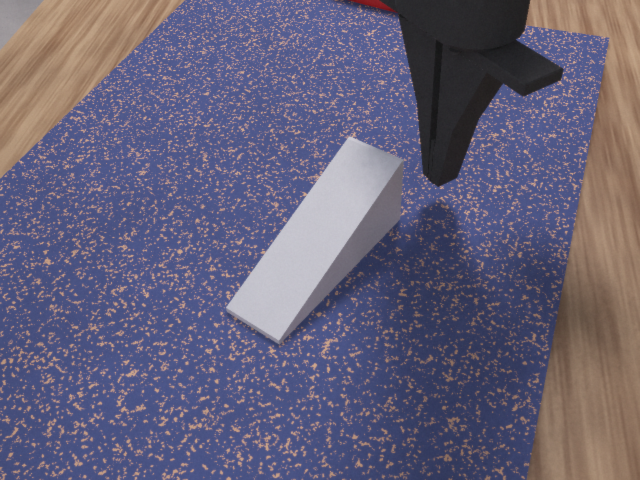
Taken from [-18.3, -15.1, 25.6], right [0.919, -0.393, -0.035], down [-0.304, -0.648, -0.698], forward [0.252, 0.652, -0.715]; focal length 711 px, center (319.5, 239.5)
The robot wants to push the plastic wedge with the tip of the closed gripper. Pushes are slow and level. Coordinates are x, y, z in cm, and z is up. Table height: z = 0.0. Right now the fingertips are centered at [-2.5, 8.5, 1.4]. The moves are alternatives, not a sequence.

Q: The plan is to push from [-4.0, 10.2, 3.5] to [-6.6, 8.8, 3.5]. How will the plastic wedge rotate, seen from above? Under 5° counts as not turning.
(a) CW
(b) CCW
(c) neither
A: c

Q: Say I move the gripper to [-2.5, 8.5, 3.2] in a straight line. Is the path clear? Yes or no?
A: Yes

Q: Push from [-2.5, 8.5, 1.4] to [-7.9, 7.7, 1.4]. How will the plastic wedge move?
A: It slides along with almost no turn.

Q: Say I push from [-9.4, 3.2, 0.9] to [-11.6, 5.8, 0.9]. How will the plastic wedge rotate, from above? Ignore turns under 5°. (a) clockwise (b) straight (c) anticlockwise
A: a

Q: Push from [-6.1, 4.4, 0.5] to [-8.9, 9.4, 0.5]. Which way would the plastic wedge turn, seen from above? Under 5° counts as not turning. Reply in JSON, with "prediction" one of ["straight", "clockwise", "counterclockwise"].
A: {"prediction": "counterclockwise"}

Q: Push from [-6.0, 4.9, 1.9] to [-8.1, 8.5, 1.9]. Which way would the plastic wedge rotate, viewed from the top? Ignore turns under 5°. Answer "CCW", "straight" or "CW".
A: CCW
